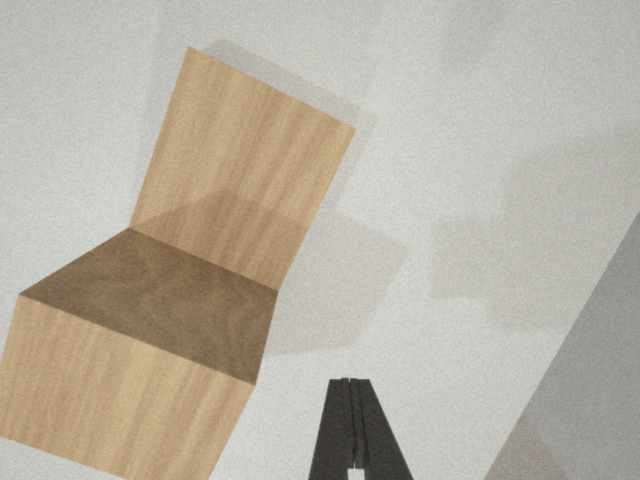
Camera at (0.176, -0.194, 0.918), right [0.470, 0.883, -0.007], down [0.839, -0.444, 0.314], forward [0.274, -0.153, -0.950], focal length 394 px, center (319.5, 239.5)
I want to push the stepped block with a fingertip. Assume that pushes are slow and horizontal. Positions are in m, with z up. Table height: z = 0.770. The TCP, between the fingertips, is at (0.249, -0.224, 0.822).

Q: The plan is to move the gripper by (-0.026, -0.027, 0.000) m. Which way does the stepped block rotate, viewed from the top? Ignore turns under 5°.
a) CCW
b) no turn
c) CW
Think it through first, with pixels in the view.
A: The push goes from (348, 390) to (224, 358).
In the view, it goes mostly left.
The center of mass is at (182, 300). Projected to the push's height, it's at (153, 341).
The push's line passes through the center of mass.
Pushing left, through the center of mass, slides it with almost no turn.
Answer: b

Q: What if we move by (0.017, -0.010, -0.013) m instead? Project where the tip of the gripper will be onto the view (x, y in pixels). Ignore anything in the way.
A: (342, 412)

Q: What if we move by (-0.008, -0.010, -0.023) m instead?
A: (307, 340)

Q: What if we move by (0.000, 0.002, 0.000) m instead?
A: (356, 386)

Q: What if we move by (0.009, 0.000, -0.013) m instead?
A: (358, 382)

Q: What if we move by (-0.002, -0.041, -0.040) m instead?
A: (249, 358)

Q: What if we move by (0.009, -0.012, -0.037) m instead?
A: (326, 353)
